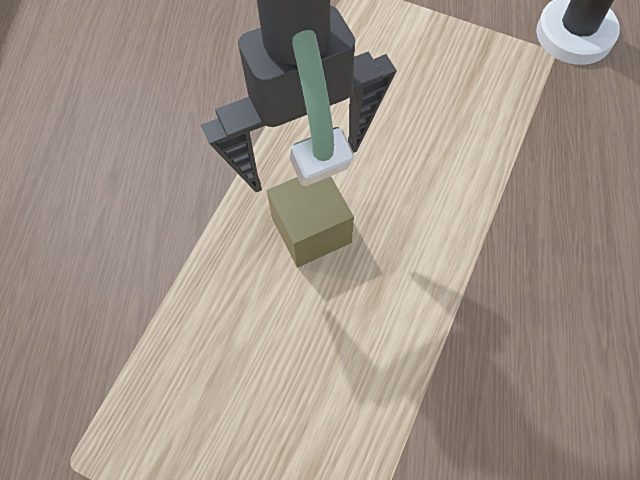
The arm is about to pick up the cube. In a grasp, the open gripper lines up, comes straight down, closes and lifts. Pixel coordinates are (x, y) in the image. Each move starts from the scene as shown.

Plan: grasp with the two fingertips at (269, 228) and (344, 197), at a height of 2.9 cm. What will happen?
It's held firmly, and lifts cleanly.

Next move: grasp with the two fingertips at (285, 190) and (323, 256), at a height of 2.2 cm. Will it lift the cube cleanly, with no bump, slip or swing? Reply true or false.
true

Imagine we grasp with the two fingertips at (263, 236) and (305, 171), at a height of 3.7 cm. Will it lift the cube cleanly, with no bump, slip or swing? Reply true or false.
false

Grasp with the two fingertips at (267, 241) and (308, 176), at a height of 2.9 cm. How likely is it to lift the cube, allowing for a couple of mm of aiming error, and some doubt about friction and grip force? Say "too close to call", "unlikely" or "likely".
unlikely

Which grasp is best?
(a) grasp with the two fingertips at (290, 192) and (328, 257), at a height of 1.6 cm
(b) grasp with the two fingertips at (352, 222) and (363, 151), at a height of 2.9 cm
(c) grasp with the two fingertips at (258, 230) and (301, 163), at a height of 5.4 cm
(a)

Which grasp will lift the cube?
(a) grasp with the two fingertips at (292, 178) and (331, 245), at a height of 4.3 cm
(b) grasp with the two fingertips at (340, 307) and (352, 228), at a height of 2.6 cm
(a)
